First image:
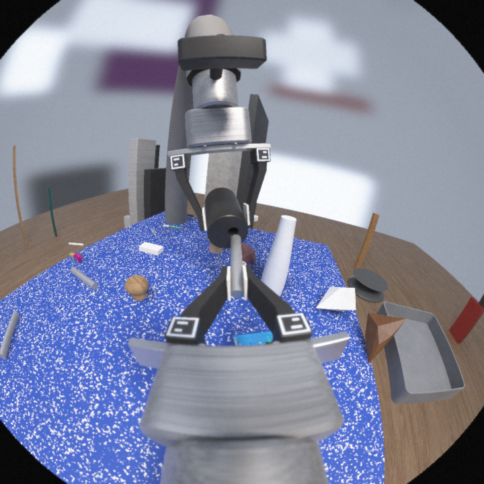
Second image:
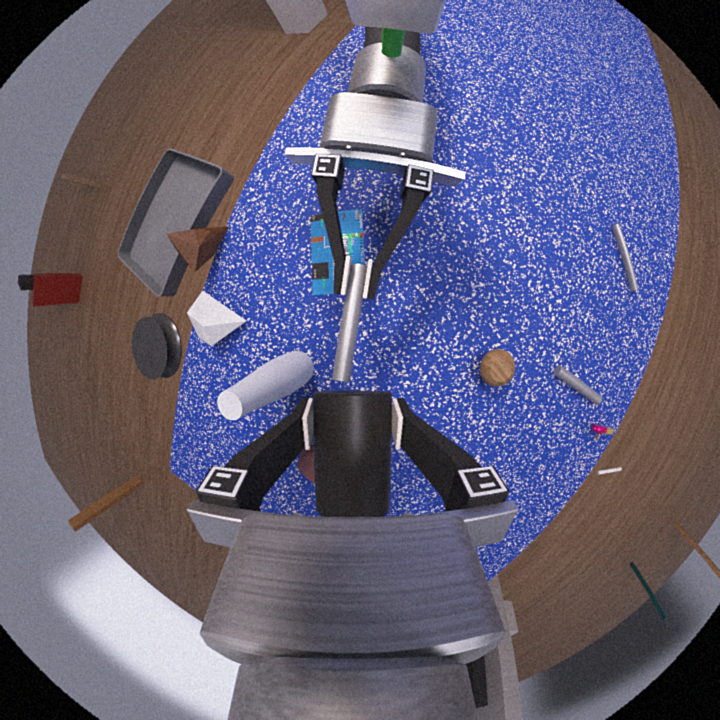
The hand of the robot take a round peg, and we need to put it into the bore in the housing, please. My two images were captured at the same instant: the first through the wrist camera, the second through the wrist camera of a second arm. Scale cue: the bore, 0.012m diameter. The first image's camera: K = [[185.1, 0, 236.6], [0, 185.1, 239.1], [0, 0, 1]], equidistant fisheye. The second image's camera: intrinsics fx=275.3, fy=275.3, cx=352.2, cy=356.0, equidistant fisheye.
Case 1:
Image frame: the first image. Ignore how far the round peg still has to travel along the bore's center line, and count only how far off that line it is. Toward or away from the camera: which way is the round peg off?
Away from the camera
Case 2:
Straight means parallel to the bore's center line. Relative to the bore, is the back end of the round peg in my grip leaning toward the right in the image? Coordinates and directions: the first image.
No
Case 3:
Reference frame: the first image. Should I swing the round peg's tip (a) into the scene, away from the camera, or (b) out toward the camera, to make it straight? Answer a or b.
b
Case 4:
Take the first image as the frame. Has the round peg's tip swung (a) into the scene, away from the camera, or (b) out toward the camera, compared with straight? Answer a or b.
a
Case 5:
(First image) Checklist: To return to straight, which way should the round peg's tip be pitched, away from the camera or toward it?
The tip should be pitched 3° toward the camera.
